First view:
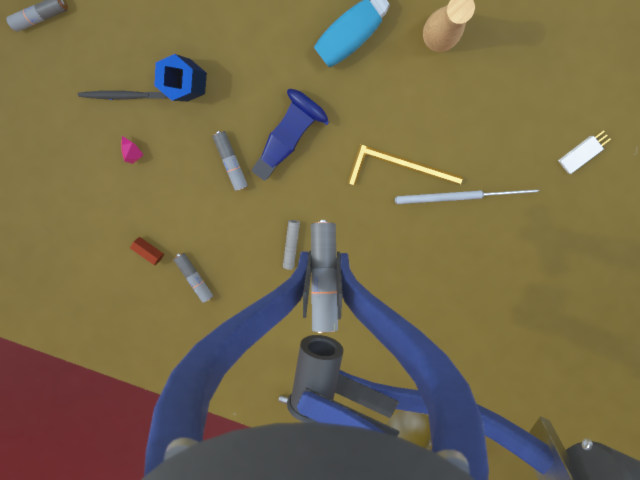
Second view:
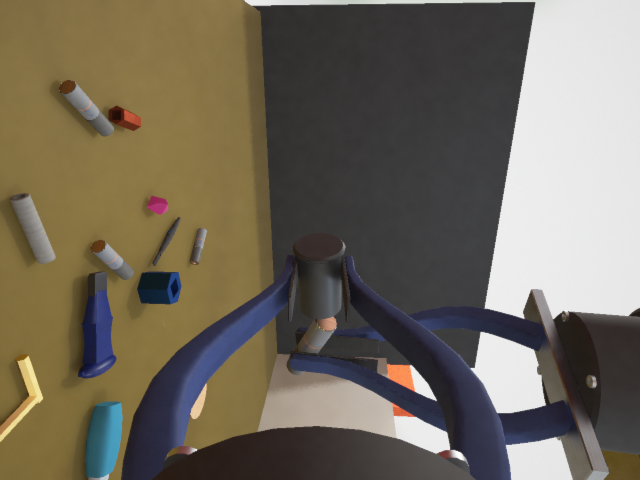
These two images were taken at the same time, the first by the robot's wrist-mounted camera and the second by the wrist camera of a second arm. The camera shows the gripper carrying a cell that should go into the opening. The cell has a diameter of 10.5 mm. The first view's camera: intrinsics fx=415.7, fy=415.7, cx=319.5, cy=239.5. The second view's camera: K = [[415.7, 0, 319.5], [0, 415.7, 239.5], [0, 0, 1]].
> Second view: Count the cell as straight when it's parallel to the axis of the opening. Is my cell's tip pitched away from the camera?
No.

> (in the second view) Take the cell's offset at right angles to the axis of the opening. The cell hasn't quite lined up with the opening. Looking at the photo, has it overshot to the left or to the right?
It has overshot to the right.

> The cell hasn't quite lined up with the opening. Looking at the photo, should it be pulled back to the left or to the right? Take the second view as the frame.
It should be pulled back to the left.

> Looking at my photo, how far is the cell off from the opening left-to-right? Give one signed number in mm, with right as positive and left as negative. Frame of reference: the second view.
+2.6 mm

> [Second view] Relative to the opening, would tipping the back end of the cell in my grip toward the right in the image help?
Yes
